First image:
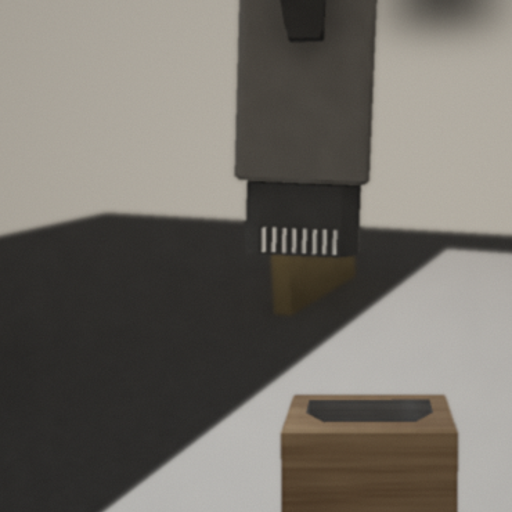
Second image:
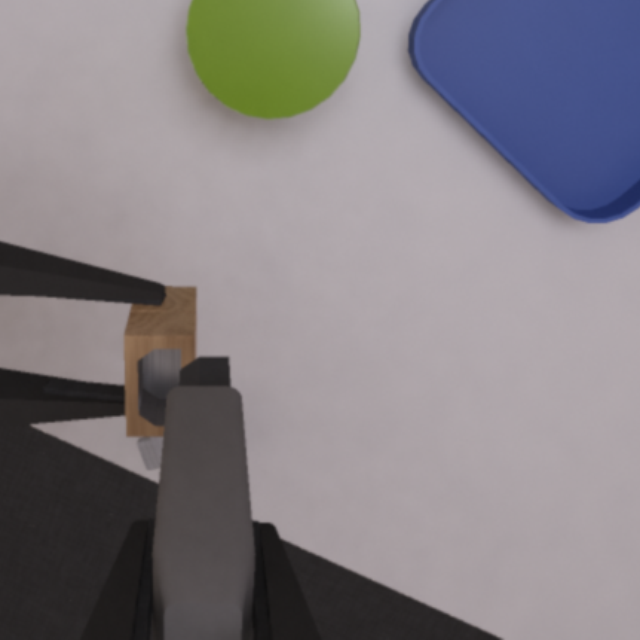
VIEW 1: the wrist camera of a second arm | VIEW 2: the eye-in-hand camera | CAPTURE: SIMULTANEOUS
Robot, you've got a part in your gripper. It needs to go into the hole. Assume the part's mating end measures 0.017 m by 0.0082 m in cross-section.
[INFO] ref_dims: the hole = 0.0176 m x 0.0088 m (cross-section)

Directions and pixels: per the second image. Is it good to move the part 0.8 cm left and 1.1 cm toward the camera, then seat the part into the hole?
No. That move goes the wrong way. Tilt the part's rear end 2° toward the camera, pivoting on its leading end. Move the part 0.8 cm left and 1.1 cm away from the camera. Then push it straight in.
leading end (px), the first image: (301, 253)
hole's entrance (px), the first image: (369, 410)
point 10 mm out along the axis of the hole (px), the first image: (369, 339)
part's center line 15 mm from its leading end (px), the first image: (305, 153)
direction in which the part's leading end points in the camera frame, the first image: [-0.04, 1.00, 0.07]
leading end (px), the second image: (203, 399)
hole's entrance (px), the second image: (159, 388)
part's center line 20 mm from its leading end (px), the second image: (203, 479)
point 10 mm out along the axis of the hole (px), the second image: (156, 415)
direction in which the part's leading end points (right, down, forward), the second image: [0.00, -0.30, 0.95]
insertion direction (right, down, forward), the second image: [0.01, -0.26, 0.97]
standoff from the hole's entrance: 2.1 cm
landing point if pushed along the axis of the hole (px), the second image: (204, 343)
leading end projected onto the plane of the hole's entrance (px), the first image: (303, 389)

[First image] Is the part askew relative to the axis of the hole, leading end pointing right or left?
left

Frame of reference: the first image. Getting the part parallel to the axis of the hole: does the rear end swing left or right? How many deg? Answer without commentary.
2° left

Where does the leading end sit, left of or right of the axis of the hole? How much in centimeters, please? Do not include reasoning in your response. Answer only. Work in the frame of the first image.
1.0 cm left

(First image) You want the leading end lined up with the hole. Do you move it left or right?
right
